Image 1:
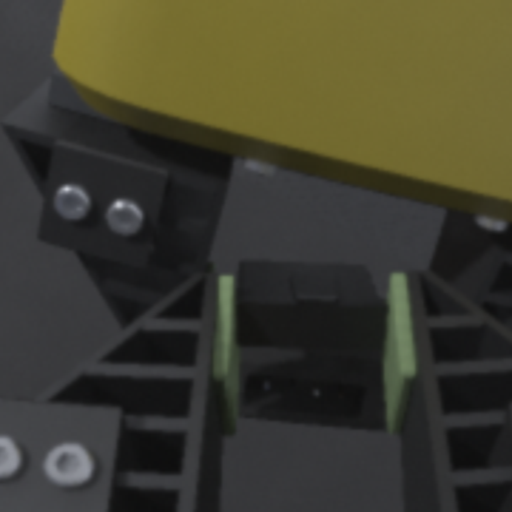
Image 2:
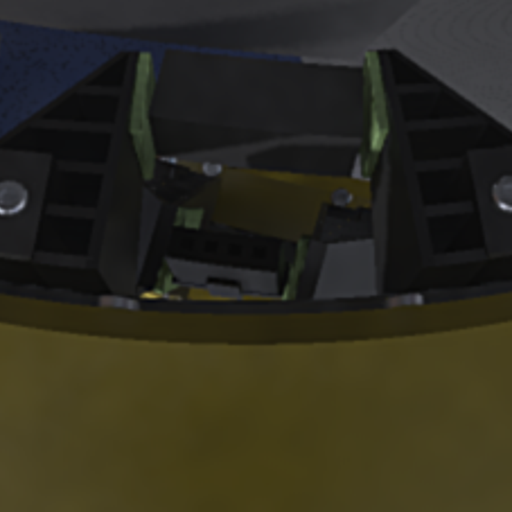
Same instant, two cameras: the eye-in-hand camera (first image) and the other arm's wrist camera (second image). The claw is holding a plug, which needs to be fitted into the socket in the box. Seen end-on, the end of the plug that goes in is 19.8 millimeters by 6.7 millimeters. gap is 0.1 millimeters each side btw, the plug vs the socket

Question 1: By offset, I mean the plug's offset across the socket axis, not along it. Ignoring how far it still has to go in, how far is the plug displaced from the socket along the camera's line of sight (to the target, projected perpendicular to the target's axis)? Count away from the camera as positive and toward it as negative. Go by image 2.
-21.9 mm
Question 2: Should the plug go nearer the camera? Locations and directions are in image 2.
No
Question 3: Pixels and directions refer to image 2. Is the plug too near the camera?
Yes
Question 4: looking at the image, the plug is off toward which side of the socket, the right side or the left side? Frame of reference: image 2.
the left side
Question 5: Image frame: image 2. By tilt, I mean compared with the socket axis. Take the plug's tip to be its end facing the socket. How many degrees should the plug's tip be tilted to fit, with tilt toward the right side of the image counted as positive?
6°
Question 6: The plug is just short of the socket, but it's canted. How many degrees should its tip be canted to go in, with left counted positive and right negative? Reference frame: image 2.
-6°
